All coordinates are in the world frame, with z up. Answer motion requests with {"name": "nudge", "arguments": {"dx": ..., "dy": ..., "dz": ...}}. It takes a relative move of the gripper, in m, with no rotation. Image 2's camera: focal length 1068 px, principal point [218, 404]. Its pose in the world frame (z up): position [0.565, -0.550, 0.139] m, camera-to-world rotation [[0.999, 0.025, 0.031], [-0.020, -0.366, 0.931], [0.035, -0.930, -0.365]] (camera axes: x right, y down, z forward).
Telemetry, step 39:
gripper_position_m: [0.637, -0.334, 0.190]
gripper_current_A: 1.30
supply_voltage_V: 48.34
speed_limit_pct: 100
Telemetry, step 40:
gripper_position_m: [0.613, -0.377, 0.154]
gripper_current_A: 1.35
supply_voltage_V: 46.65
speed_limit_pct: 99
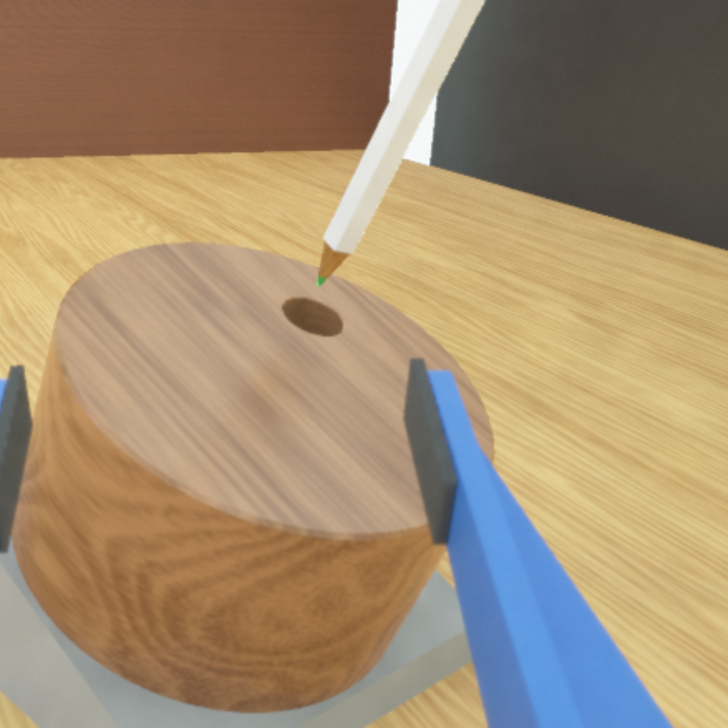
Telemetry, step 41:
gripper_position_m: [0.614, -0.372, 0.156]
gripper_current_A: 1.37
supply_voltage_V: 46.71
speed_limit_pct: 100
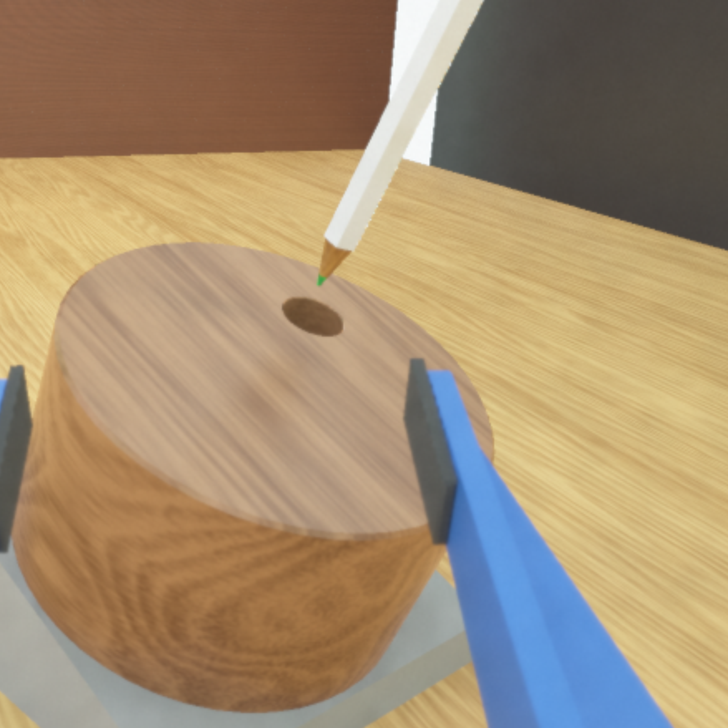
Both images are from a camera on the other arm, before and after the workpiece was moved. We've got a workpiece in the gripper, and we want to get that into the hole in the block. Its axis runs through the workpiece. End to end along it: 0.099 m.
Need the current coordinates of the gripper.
[0.614, -0.372, 0.156]
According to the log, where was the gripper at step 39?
[0.637, -0.334, 0.190]
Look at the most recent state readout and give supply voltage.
46.71 V
